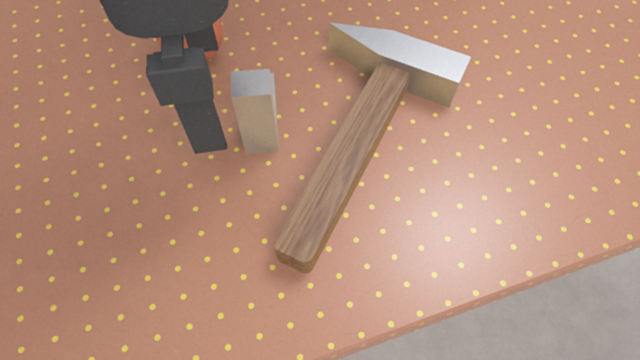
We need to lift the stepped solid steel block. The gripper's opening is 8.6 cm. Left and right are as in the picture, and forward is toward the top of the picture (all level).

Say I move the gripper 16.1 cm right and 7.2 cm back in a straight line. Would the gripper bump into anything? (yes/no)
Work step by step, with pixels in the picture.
Path of the gripper's tip: [207, 96] to [453, 186]
Height above the table: 6.1 cm to 6.1 cm
After 5.8 cm, a finger hits the stepped solid steel block at [258, 69].
Answer: yes
